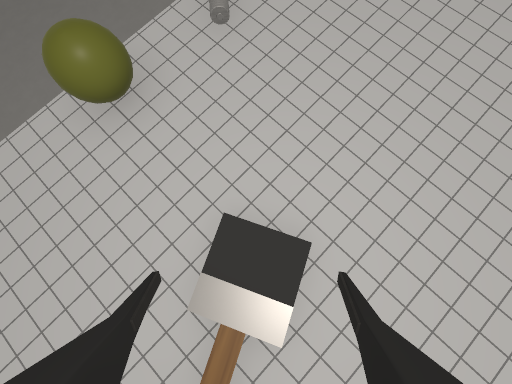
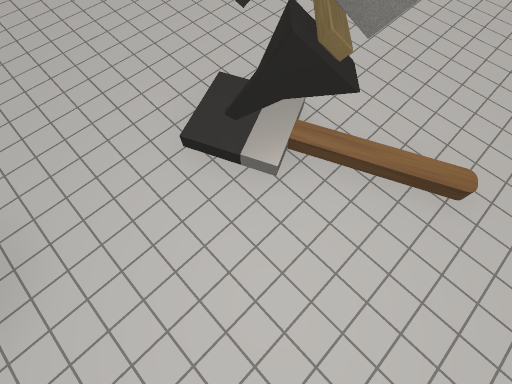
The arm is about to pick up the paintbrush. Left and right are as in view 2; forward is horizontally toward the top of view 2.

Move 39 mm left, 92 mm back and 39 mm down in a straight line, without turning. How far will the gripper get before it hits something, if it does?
All the way
